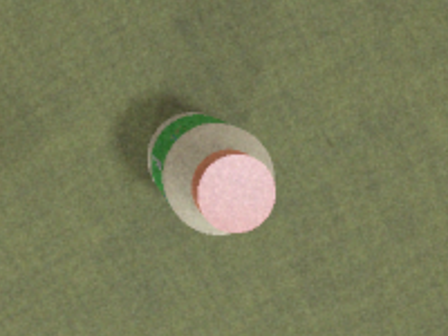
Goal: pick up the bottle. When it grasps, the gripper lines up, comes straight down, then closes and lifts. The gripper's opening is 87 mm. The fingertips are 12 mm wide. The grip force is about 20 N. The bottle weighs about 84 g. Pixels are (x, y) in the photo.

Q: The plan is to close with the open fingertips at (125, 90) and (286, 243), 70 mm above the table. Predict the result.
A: It's held firmly, and lifts cleanly.
